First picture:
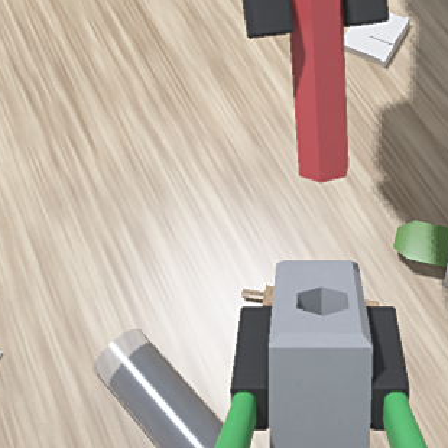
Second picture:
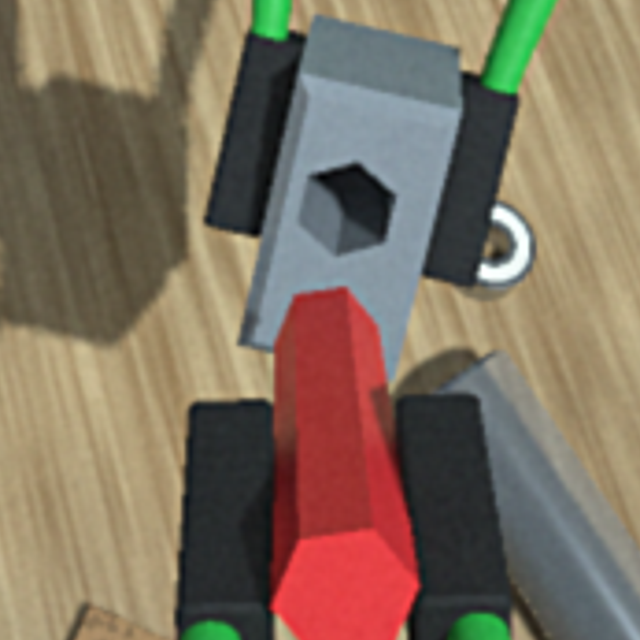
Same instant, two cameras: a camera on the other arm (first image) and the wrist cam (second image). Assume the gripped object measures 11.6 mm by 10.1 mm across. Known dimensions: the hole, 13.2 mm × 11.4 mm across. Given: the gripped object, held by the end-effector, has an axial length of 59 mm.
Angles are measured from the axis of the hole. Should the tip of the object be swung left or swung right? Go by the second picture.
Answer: It should be swung right.
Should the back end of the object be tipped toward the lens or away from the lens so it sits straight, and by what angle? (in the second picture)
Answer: Away from the lens, 8°
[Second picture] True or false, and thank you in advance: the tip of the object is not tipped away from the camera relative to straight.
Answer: False
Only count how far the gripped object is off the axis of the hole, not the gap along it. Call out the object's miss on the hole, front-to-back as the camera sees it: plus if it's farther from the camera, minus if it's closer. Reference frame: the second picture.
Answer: +2.1 mm
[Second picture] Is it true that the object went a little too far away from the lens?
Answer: Yes
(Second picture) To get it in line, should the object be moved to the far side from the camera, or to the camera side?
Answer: To the camera side, 2.1 mm.
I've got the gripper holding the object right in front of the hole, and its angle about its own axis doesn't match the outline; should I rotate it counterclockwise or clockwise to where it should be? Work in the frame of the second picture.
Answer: Rotate it 9° counterclockwise.
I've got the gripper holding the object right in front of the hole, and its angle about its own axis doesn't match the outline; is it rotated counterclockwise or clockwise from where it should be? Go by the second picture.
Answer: It's rotated 9° clockwise from where it should be.
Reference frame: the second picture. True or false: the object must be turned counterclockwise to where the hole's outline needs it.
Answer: True
